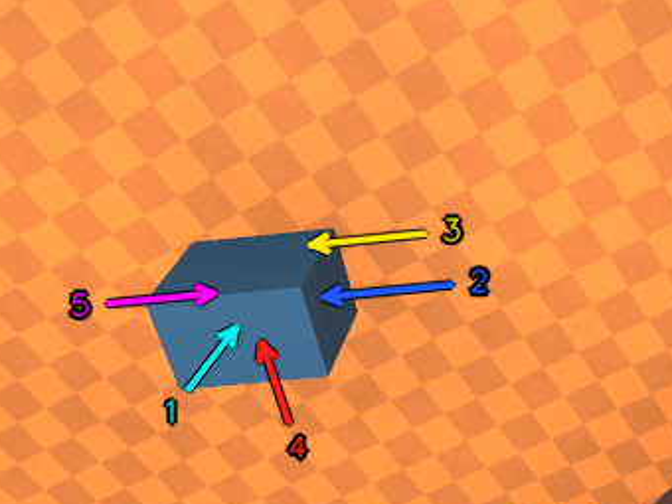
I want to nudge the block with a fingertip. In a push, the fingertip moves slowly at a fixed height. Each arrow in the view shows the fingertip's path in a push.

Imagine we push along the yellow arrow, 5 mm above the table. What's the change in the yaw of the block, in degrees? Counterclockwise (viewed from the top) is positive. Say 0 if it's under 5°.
9

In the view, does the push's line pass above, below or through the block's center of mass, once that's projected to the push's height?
Above it

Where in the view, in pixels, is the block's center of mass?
(258, 307)

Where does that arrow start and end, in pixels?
From (424, 233) to (311, 244)
